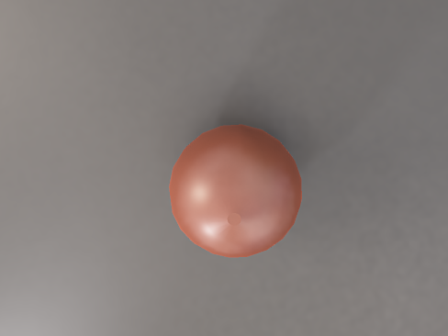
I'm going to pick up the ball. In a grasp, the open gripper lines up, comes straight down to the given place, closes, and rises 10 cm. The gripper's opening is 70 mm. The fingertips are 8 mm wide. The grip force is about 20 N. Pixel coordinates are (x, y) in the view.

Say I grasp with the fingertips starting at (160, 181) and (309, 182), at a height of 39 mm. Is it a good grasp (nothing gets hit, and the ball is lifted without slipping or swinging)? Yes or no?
Yes
